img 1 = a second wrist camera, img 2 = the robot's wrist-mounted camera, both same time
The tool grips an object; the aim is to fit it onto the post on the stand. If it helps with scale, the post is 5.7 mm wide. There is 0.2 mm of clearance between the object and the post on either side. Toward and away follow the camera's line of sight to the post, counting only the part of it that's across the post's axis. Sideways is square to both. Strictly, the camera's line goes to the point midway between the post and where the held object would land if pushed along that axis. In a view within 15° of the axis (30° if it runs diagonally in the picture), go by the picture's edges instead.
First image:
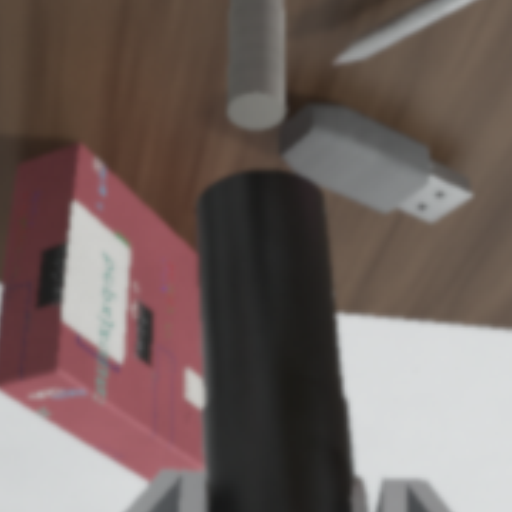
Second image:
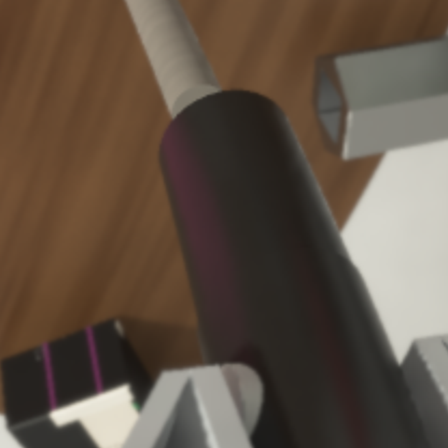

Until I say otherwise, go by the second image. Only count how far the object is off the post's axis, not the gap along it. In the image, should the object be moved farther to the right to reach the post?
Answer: No

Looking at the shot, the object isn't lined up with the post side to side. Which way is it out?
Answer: Right
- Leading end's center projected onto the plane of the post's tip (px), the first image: (260, 126)
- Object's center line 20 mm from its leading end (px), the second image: (278, 302)
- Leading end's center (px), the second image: (225, 146)

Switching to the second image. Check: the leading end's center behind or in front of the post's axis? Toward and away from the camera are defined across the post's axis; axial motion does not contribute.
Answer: In front

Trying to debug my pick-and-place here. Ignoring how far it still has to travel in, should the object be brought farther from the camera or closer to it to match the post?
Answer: Farther
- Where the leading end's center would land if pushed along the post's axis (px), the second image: (199, 88)
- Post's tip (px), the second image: (199, 109)
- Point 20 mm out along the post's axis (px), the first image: (255, 287)
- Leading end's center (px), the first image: (260, 203)
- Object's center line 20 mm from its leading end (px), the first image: (274, 397)
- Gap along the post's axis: 9.4 mm

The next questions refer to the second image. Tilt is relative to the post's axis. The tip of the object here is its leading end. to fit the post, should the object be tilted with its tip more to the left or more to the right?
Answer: left

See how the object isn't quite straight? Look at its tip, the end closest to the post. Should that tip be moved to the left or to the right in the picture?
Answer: Left
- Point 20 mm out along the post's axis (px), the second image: (255, 246)
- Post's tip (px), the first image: (256, 111)

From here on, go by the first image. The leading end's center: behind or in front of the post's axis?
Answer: Behind

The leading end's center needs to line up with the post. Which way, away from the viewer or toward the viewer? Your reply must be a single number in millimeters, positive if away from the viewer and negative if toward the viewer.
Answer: -2.4
